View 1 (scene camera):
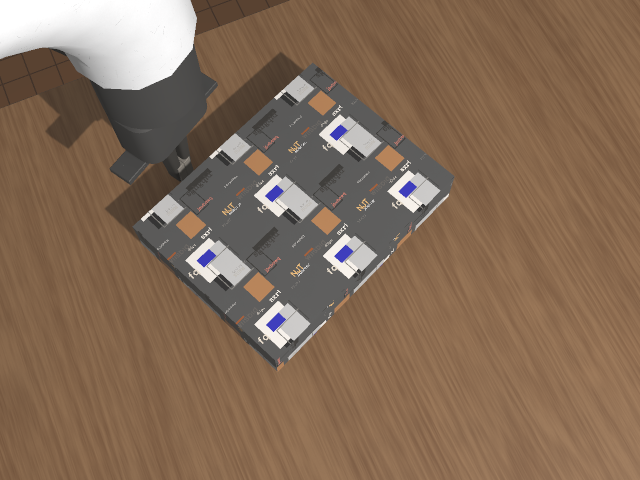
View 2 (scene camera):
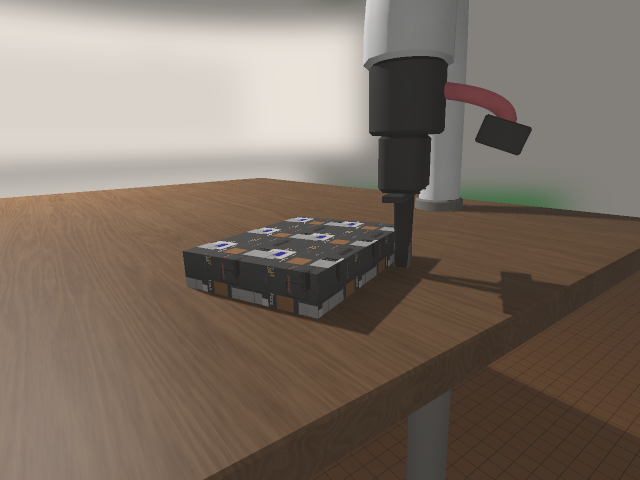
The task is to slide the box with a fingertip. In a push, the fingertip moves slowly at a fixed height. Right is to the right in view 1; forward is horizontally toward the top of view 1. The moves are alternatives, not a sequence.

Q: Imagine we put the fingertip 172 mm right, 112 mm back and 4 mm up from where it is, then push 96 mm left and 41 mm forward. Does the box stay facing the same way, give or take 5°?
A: No.

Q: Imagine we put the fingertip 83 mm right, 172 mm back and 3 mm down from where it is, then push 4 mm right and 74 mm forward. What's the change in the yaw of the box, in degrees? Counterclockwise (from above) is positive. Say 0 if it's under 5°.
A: -14

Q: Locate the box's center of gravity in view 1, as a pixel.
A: [295, 210]

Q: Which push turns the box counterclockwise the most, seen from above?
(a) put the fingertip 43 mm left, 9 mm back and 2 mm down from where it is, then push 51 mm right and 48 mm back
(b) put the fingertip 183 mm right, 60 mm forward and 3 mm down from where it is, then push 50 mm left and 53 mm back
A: (a)

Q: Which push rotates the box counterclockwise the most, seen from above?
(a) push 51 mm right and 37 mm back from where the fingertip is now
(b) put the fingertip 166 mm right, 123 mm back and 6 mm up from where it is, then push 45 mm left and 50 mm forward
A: (a)
